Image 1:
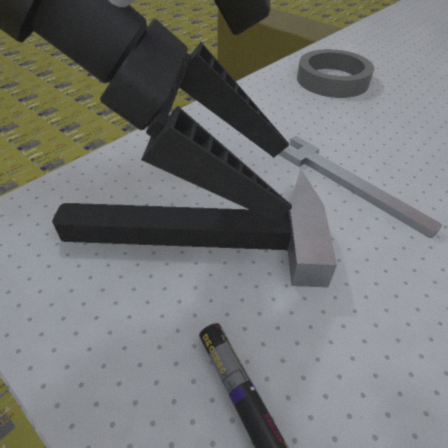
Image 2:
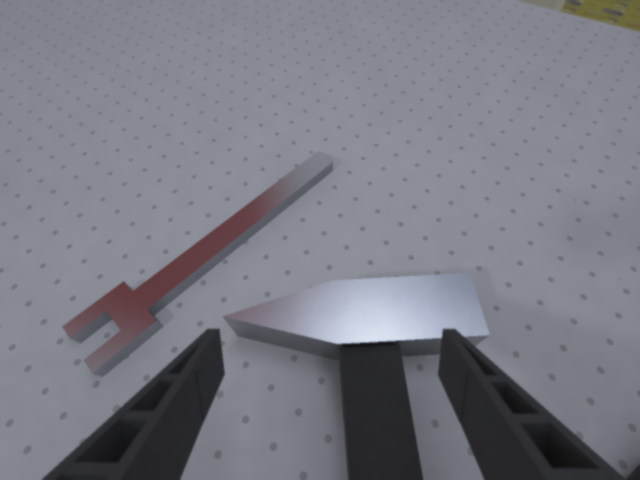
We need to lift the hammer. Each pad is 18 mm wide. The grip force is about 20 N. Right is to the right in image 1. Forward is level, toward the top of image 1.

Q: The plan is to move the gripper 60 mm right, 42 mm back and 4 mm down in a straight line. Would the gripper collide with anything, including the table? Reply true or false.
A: false
